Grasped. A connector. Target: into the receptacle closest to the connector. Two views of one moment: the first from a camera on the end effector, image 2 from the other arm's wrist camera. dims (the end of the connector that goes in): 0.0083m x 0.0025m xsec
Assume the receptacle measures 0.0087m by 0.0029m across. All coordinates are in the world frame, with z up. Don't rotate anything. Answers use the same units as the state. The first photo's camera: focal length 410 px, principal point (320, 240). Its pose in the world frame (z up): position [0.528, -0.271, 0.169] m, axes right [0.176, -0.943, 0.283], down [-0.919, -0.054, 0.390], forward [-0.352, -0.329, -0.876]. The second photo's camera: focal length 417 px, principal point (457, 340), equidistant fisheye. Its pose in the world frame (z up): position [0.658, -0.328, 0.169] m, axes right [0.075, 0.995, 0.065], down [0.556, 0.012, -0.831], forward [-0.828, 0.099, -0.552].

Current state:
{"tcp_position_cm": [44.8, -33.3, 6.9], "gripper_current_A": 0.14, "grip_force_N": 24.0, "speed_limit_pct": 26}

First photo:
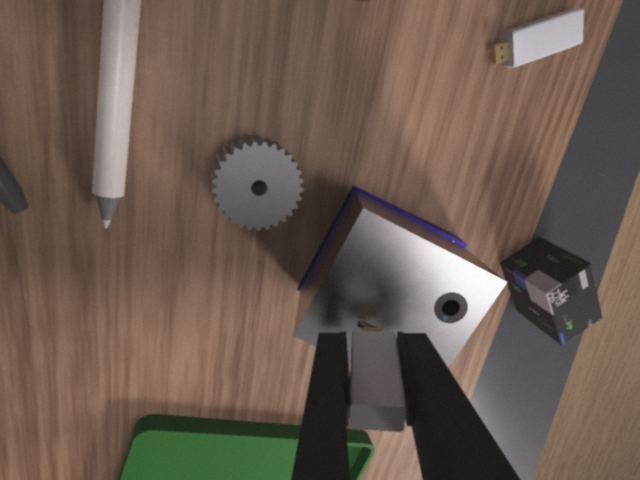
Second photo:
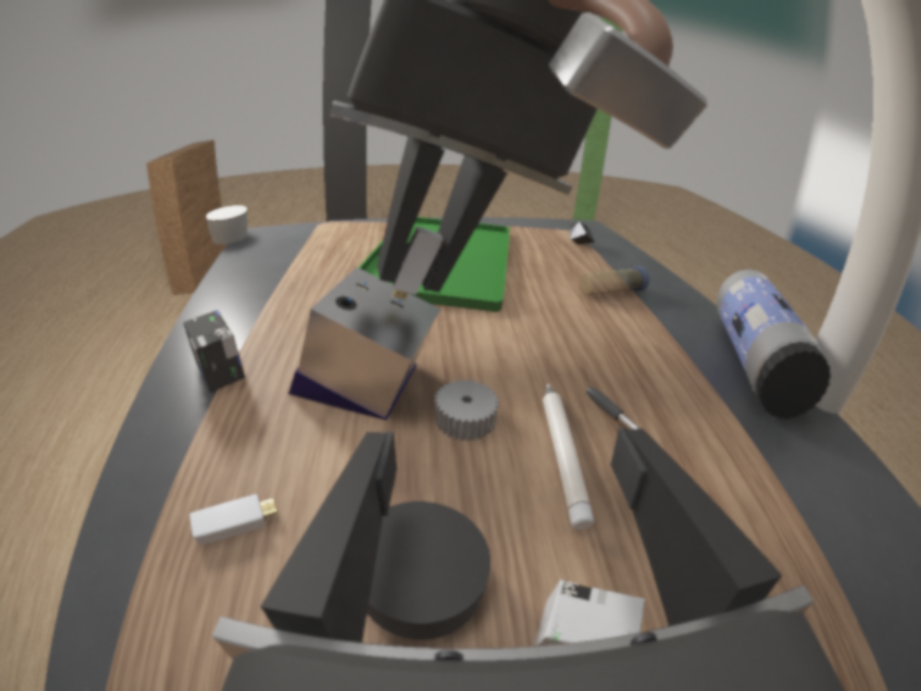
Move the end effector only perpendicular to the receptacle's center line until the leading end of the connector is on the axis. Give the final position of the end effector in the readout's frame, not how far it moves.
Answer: [44.6, -33.2, 6.9]
